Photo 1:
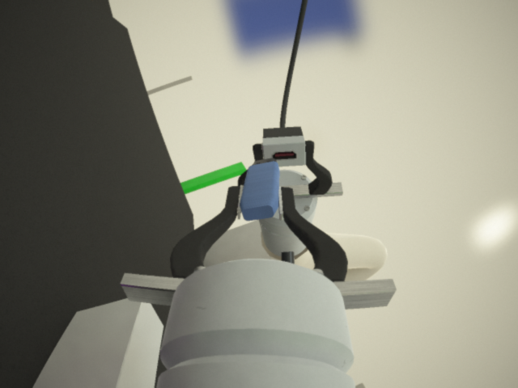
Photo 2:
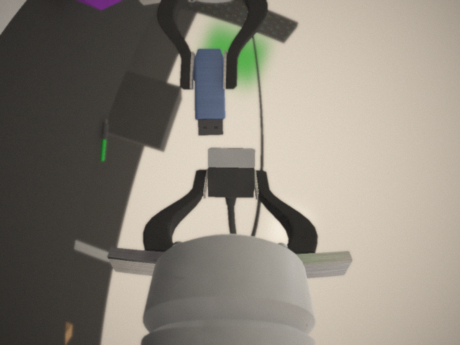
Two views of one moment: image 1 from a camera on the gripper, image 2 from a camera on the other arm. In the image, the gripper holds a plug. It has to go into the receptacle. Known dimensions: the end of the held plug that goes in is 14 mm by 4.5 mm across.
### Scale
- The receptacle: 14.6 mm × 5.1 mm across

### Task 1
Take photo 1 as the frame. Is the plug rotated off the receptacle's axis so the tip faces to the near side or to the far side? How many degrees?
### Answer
Far side, 3°

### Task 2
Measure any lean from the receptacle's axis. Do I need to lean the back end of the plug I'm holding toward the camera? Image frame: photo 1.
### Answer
No.

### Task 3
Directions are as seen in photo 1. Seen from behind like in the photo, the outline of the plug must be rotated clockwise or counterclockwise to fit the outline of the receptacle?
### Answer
clockwise

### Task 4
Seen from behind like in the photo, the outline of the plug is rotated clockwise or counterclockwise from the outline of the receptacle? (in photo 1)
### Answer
counterclockwise

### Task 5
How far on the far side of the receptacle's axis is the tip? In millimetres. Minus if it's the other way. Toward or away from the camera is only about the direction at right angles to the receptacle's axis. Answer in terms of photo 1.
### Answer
0.5

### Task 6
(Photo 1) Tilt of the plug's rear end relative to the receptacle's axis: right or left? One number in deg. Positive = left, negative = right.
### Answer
3
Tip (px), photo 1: (264, 162)
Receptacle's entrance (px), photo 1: (284, 155)
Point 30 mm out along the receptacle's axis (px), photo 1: (287, 182)
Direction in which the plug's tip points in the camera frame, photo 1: [0.07, -0.52, 0.85]
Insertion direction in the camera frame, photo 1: [0.02, -0.56, 0.83]
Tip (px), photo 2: (210, 135)
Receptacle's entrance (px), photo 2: (231, 148)
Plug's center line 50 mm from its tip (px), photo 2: (208, 51)
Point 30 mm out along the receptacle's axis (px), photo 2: (232, 95)
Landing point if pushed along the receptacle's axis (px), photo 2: (210, 147)
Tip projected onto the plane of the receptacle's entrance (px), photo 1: (264, 157)

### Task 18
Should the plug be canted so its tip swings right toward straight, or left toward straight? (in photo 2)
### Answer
Left

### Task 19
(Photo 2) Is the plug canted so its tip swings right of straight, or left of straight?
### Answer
Right

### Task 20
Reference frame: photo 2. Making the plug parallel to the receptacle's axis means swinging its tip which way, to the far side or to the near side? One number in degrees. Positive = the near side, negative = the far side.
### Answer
-3

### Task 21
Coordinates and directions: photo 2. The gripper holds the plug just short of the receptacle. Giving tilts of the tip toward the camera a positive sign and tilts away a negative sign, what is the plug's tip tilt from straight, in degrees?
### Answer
+3°
